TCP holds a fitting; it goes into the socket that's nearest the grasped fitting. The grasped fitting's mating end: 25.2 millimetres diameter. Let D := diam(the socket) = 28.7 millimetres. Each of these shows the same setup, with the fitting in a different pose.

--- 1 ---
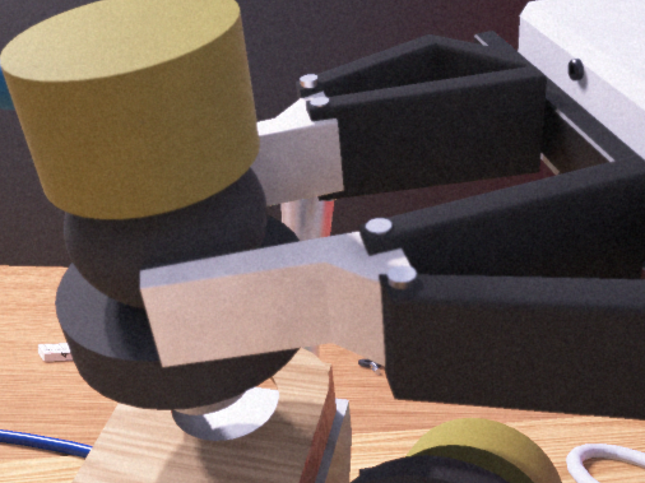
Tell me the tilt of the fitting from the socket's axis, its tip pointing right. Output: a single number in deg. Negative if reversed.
0.0
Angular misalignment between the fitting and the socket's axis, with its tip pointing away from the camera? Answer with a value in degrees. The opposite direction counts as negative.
0.0
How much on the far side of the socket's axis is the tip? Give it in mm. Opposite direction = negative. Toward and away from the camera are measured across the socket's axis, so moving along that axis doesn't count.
-2

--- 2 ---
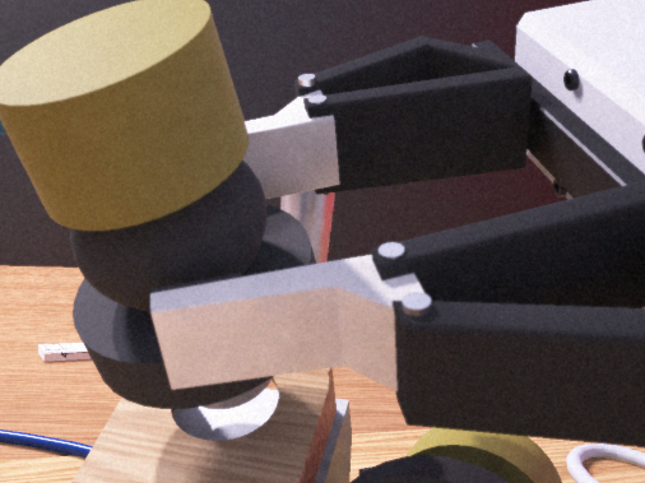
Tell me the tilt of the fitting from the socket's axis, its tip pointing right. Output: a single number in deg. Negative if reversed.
7.1
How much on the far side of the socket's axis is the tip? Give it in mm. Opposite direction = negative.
0
